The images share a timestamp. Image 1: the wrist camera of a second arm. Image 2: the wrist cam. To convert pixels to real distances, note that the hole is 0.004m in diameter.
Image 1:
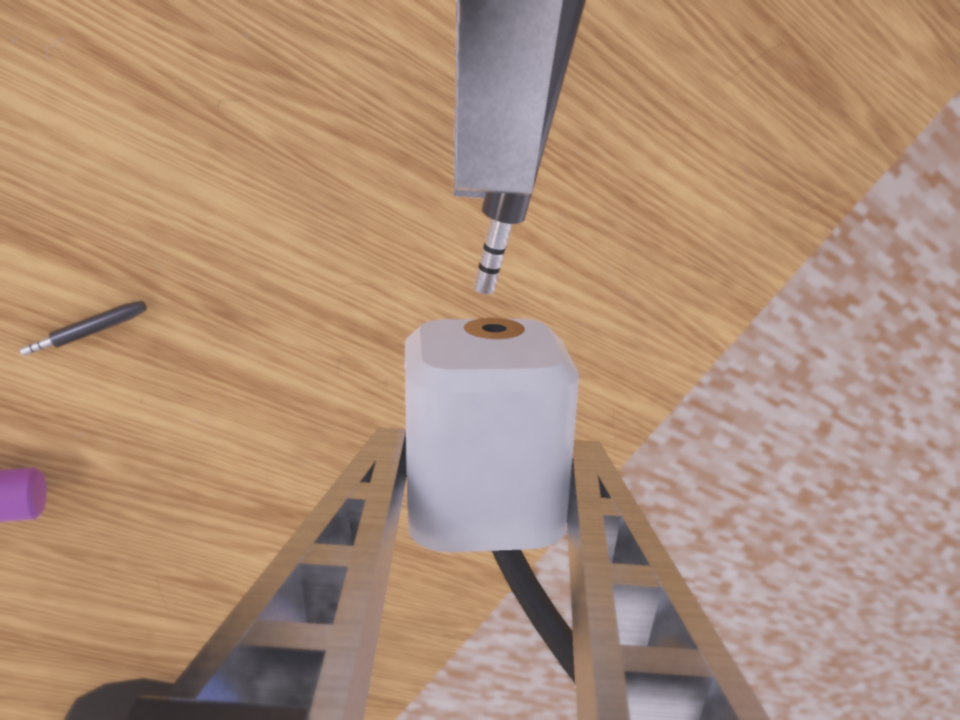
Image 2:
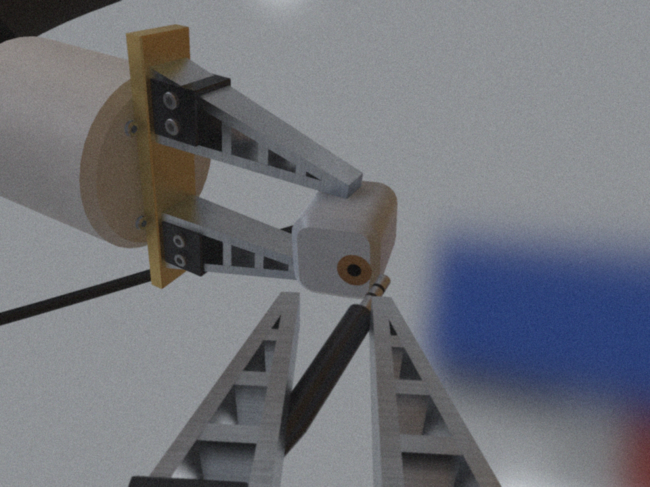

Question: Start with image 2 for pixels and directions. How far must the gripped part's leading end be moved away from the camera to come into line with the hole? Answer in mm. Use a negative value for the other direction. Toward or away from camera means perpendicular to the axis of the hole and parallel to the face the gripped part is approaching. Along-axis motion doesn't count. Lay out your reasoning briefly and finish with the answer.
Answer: Image 2: tip at (385, 278), hole at (354, 270)
Image 1: tip at (483, 290), hole at (494, 328)
Let g be the gap along the axis, d the offset away from image 2's camera, and s the offset to the right in image 2
s ≈ 8.2 mm
In image 2 it looks -1.5 mm out along the axis: 0.57 g + 0.82 d - 0.04 s = -1.5
In image 1 it looks 6.0 mm out along the axis: 0.94 g - 0.06 d + 0.34 s = 6.0
Solving: g = 3.2 mm, d = -3.6 mm
Answer: 3.6
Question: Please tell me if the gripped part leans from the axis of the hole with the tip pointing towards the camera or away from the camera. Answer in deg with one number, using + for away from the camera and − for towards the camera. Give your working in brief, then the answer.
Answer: If it were straight, the gripped part would be seen about 34° from end-on
It's seen about 48° from end-on
Its rear end leans 48 - 34 = 14° away from the camera, so its tip points towards the camera
Answer: -14
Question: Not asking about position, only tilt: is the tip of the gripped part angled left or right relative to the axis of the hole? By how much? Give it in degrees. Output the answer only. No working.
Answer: 9° right
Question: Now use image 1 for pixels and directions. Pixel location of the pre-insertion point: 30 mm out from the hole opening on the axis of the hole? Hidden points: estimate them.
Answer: (501, 126)
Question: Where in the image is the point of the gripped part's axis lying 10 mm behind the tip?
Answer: (497, 236)
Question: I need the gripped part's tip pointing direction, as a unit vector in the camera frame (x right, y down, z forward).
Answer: [-0.22, 0.80, 0.56]
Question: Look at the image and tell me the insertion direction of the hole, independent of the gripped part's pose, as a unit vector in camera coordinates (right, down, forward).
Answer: [-0.03, 0.92, 0.39]
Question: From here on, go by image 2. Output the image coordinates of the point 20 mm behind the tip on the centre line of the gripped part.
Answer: (350, 332)
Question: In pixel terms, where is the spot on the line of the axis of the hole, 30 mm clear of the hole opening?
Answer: (321, 341)
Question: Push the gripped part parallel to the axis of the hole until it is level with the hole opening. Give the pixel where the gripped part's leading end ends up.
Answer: (387, 271)
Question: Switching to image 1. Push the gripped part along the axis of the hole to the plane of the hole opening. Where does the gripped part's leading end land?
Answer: (482, 309)
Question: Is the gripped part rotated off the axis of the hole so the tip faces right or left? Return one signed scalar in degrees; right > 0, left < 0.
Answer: -11
